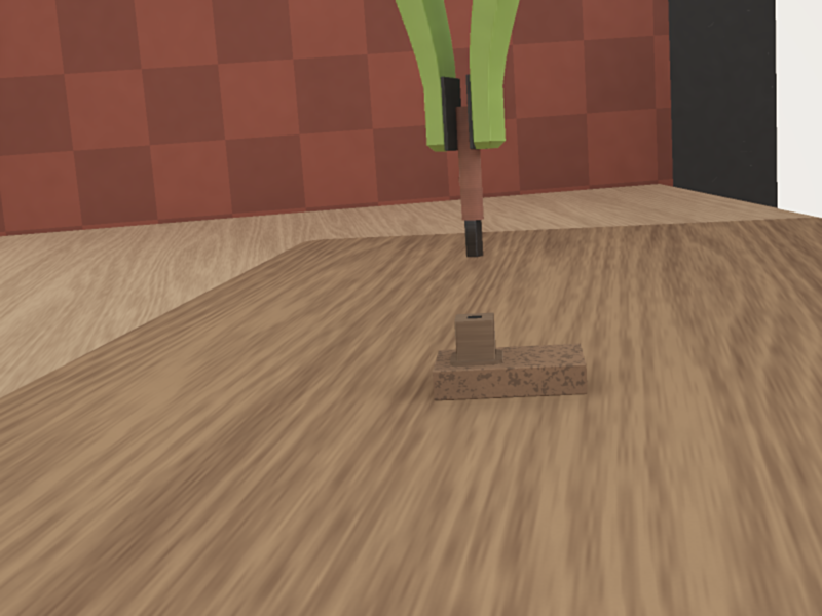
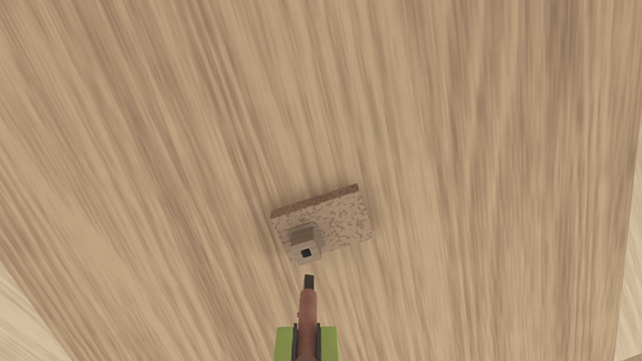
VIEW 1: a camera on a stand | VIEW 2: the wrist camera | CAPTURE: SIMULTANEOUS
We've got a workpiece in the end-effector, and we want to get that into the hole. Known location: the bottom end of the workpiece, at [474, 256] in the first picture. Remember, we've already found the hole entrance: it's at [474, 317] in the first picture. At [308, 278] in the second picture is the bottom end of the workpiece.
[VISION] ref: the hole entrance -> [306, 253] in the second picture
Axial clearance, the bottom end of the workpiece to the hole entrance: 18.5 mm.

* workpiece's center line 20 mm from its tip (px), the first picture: [471, 189]
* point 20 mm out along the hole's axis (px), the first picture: [470, 251]
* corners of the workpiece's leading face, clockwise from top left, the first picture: [465, 257], [472, 255], [484, 255], [477, 257]
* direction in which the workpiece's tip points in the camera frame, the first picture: [0.06, 0.99, 0.12]
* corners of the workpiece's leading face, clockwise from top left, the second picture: [304, 273], [314, 275], [312, 283], [303, 281]
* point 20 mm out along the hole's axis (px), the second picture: [305, 281]
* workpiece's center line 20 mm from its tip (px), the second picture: [307, 310]
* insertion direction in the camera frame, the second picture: [-0.03, -0.42, 0.91]
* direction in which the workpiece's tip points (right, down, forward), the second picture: [-0.01, -0.36, 0.93]
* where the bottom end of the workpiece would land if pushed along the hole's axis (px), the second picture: [308, 252]
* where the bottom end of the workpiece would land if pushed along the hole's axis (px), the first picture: [478, 317]
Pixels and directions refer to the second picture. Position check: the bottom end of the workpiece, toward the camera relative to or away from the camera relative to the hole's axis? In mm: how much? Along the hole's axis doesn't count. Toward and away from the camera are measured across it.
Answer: toward, 0.1 mm
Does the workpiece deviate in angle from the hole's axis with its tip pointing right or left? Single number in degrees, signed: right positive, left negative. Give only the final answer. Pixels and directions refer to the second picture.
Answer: 1
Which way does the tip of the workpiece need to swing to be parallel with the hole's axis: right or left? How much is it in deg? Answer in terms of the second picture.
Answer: left, 1°
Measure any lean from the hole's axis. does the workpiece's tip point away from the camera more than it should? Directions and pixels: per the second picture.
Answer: yes
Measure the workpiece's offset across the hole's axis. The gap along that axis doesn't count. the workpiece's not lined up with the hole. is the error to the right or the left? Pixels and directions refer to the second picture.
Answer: to the right
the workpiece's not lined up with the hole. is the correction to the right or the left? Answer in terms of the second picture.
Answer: to the left
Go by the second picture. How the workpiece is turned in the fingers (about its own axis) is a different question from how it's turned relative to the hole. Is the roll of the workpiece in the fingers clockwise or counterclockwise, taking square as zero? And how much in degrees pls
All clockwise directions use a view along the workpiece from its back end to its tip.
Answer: Can't tell exactly from this view: probably between 28° clockwise and 5° counterclockwise. A closer look or another angle would help.
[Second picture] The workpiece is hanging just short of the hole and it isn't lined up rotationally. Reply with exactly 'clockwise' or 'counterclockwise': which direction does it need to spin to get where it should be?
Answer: counterclockwise
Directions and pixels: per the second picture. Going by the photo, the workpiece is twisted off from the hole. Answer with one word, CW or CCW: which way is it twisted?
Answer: CW
